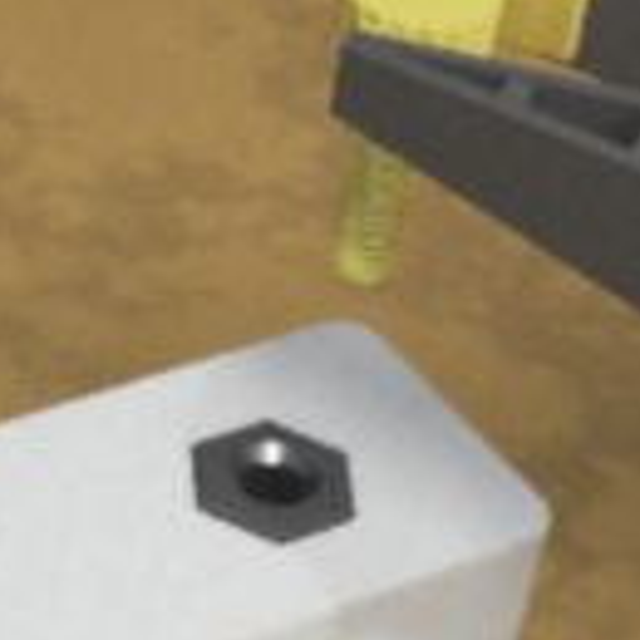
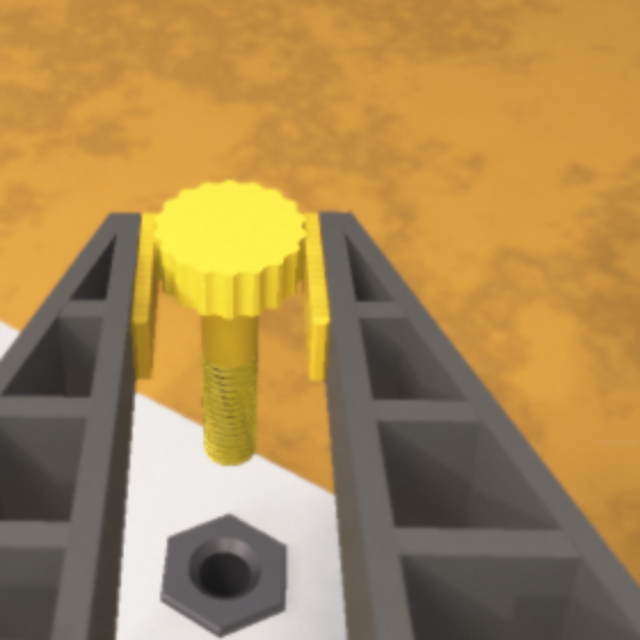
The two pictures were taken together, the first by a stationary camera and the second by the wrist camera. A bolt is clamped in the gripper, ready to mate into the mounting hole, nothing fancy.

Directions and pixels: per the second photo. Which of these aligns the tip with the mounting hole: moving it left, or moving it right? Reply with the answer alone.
left

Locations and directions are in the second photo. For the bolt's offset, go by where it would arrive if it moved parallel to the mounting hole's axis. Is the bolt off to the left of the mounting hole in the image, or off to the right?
It's off to the right.

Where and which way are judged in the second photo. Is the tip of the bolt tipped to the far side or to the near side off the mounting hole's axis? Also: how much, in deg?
0°

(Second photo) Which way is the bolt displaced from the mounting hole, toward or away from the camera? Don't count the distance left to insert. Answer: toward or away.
toward

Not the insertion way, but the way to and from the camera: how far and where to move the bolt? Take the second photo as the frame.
3.6 mm farther from the camera

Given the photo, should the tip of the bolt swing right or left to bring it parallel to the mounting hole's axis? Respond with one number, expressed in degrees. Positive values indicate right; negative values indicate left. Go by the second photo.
0
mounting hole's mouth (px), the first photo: (274, 474)
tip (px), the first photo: (359, 264)
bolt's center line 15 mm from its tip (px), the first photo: (388, 134)
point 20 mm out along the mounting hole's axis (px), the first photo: (308, 314)
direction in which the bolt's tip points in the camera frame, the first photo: [-0.09, 0.72, 0.69]
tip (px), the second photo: (230, 447)
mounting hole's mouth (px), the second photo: (224, 568)
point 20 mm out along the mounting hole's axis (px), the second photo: (223, 464)
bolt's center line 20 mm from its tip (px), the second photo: (229, 313)
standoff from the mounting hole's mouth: 27.0 mm
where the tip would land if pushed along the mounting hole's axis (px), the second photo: (230, 592)
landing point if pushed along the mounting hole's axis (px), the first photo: (310, 483)
